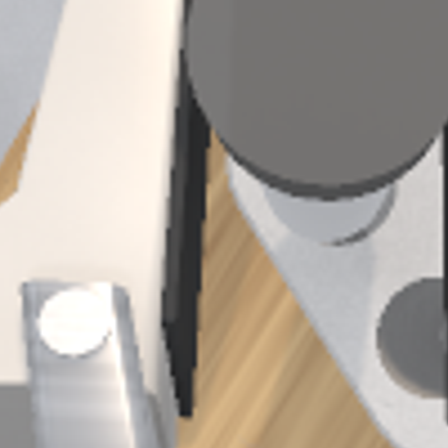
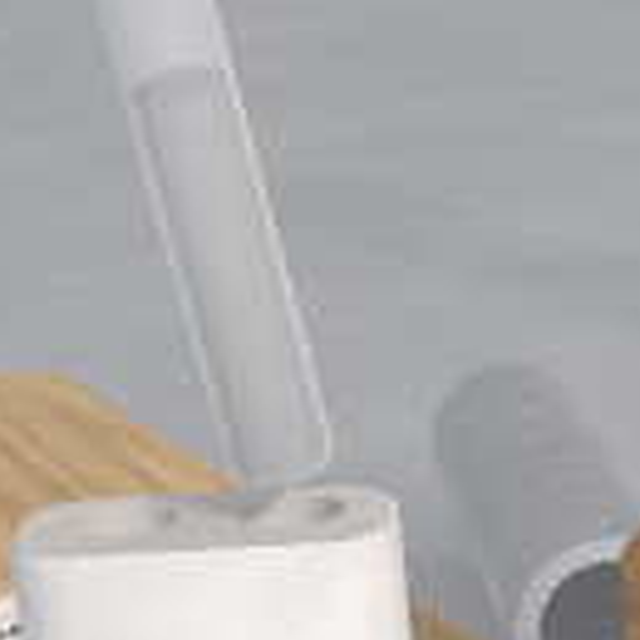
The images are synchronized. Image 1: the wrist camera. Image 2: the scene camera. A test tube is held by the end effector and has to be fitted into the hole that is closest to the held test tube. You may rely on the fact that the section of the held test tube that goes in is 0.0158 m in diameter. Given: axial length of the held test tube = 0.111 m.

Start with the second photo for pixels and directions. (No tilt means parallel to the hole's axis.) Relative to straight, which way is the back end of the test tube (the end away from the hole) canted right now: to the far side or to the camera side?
Camera side

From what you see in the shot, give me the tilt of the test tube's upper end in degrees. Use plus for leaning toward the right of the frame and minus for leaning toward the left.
-9°
